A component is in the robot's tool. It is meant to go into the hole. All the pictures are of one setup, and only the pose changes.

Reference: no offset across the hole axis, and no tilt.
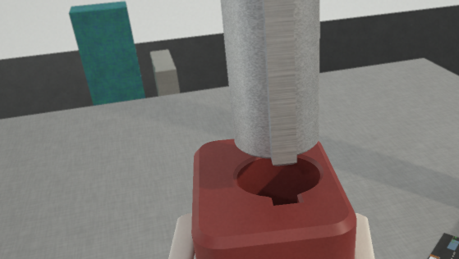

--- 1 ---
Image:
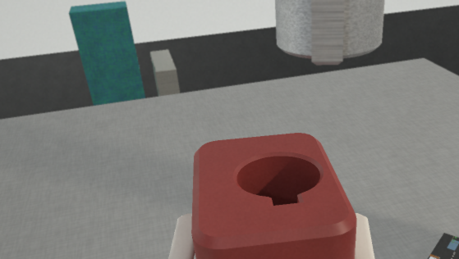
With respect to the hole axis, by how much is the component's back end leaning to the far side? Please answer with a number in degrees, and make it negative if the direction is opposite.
0
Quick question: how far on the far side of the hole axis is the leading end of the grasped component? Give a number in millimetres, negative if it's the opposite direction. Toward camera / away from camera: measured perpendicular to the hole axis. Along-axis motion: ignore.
-10.9
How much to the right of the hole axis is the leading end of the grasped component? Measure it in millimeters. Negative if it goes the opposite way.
13.8
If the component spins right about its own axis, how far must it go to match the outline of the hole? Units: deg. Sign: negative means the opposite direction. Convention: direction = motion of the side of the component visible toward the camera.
14
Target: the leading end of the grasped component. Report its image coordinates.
(328, 45)
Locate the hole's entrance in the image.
(278, 172)

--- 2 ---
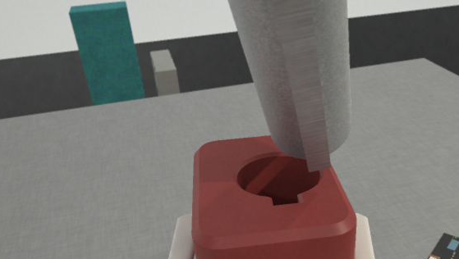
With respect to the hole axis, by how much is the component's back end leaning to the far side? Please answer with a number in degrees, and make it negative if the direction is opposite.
-32
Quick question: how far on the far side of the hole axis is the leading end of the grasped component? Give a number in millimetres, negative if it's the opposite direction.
6.2
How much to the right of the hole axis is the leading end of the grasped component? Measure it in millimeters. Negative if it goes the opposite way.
9.9
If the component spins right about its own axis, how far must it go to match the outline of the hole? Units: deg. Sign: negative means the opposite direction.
3
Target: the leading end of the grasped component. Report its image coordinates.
(310, 125)
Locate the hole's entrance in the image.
(278, 172)
